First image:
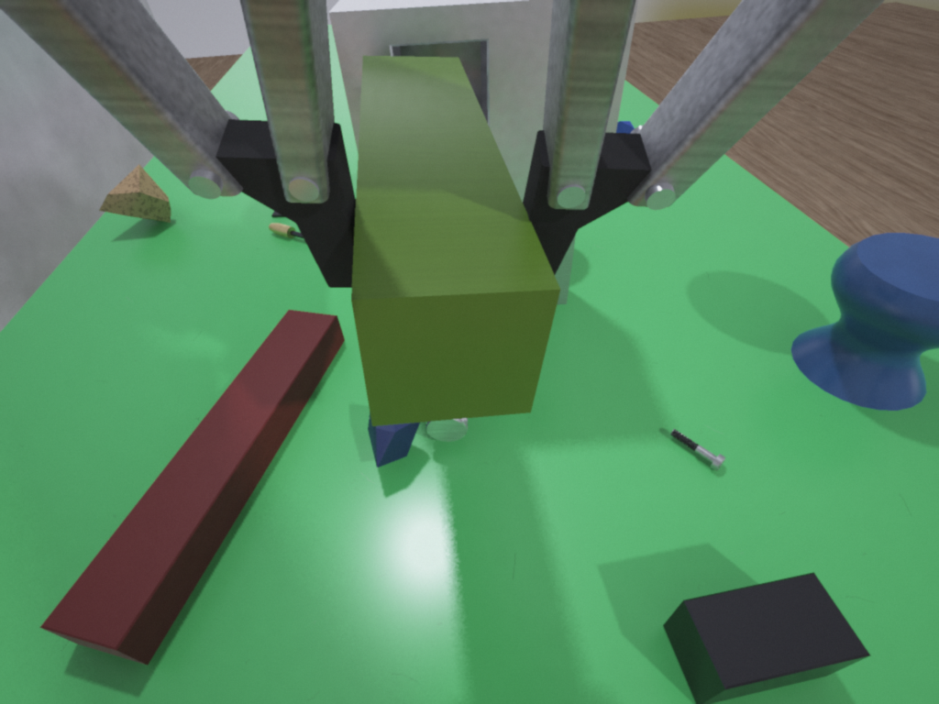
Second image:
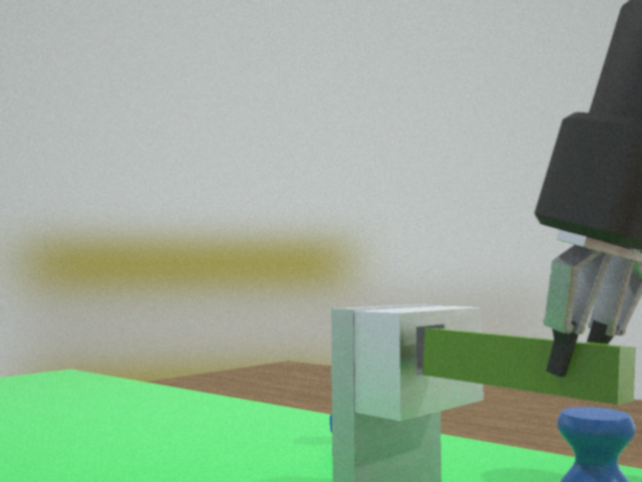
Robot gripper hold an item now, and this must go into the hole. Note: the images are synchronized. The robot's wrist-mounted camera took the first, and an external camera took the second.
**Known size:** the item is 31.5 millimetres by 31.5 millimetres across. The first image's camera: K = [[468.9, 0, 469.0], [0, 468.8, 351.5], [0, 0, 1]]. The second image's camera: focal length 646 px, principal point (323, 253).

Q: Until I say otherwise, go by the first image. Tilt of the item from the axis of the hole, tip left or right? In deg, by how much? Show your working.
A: Tip at (413, 107)
50 mm back along its center line: (423, 170)
If it were straight, that would be at (407, 165)
The difference has a component of 16.5 px right
At about 3.59 px/mm, that's 16.5 / 3.59 = 4.6 mm
Its tail end leans asin(4.6 / 50) = 5° that way, so its tip points left
So: Left, 5°
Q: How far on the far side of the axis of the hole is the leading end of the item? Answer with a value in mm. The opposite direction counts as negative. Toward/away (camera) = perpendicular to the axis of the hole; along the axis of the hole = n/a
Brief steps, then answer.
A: The first image: tip at (413, 107), hole at (443, 96)
The second image: tip at (435, 351), hole at (431, 349)
Let g be the gap along the axis, d the offset away from the first image's camera, and s the offset to the right in the first image
s ≈ -10.8 mm
In the first image it looks 3.2 mm out along the axis: 0.27 g + 0.96 d + 0.1 s = 3.2
In the second image it looks 3.0 mm out along the axis: 0.81 g + 0.59 s = 3.0
Solving: g = 11.6 mm, d = 1.2 mm
So: +1.2
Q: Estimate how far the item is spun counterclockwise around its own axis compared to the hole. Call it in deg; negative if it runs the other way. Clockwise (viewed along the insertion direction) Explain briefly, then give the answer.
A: Across its tip, its midline runs from (367, 107) to (457, 107)
Matched to the hole, that would run from (368, 111) to (457, 103)
So it's rolled about 5° clockwise
So: -5
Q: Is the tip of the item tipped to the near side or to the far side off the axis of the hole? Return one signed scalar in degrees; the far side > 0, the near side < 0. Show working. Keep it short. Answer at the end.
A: If it were straight, the item would be seen about 17° from end-on
It's seen about 19° from end-on
Its tail end leans 19 - 17 = 2° to the far side, so its tip points to the near side
So: -2
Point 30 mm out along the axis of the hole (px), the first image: (444, 124)
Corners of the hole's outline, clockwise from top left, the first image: (391, 47), (486, 41), (488, 139), (404, 144)
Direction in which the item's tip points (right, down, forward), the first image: [-0.14, -0.72, 0.68]
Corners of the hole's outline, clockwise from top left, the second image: (416, 327), (444, 324), (445, 370), (417, 375)
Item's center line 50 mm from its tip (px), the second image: (503, 359)
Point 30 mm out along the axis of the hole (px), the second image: (467, 352)
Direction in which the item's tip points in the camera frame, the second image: [-0.76, -0.01, 0.65]
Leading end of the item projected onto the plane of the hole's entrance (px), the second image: (422, 350)
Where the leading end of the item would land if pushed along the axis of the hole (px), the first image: (414, 97)
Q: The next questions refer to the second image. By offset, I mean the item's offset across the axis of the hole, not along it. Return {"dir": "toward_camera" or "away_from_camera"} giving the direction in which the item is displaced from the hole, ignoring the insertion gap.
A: {"dir": "toward_camera"}
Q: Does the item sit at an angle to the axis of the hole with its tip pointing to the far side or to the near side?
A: Near side
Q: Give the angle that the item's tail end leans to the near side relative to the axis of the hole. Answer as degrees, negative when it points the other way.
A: -5
